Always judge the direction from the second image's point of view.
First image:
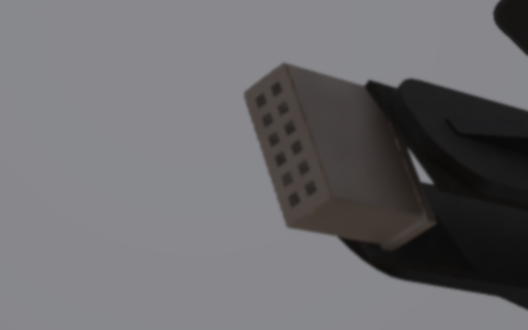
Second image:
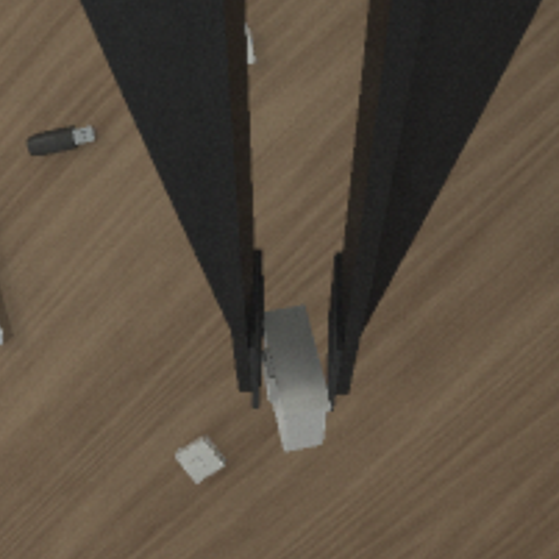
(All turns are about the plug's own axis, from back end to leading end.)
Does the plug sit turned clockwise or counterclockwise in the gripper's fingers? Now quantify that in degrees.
14° counterclockwise

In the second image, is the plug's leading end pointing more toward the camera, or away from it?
away

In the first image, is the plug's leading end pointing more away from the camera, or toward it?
toward

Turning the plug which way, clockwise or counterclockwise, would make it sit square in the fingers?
clockwise
